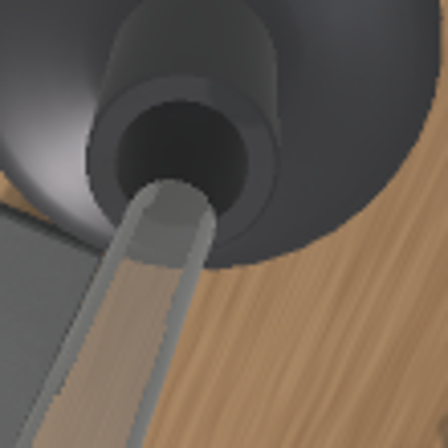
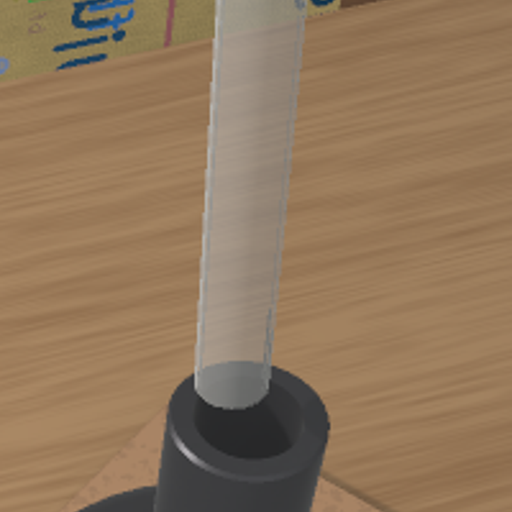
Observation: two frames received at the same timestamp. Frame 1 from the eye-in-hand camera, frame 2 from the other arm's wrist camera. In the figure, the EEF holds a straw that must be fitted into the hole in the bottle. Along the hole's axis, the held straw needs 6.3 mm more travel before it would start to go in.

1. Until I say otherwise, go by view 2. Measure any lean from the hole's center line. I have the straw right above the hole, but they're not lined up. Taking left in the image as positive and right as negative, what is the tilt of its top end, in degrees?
4°
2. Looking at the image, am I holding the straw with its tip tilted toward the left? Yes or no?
No
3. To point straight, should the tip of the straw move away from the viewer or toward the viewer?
away
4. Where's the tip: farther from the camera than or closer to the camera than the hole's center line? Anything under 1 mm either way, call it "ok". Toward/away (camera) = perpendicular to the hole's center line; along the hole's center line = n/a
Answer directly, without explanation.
Closer
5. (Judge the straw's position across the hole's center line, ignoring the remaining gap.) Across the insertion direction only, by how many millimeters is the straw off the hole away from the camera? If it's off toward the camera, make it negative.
-1.8 mm
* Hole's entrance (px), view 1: (181, 164)
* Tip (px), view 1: (170, 221)
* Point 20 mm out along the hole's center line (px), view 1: (171, 249)
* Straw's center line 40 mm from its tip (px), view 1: (82, 439)
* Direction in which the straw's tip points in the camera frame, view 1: [0.23, -0.28, 0.93]
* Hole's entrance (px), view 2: (248, 417)
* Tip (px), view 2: (231, 383)
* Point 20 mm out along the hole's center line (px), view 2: (277, 268)
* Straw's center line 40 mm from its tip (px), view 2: (260, 13)
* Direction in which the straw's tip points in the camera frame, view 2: [0.09, 0.67, 0.74]
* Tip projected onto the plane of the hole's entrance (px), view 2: (223, 426)
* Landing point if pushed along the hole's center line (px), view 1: (174, 196)
